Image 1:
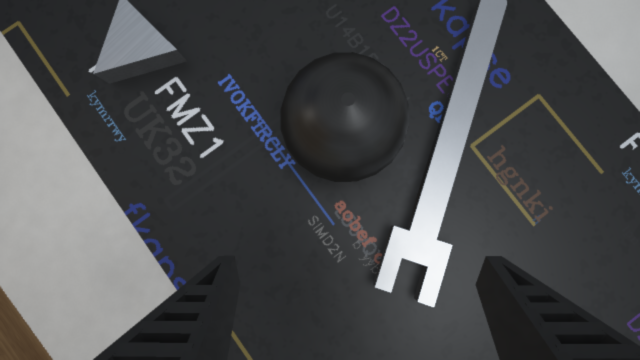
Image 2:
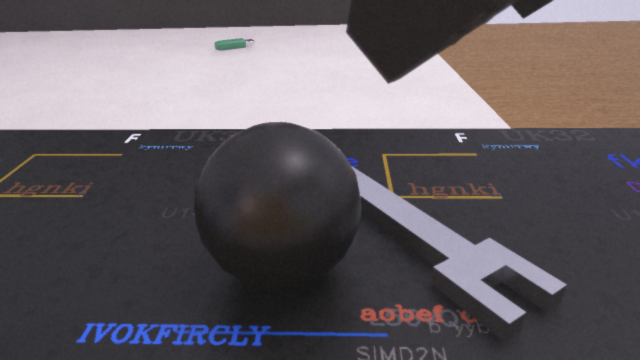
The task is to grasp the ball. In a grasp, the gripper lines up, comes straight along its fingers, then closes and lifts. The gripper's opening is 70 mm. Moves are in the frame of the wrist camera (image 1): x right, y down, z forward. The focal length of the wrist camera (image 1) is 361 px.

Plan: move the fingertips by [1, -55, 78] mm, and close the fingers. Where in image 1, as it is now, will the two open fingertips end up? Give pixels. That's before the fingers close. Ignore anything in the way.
[275, 123] and [414, 122]

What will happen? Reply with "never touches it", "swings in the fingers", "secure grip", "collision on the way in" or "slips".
secure grip
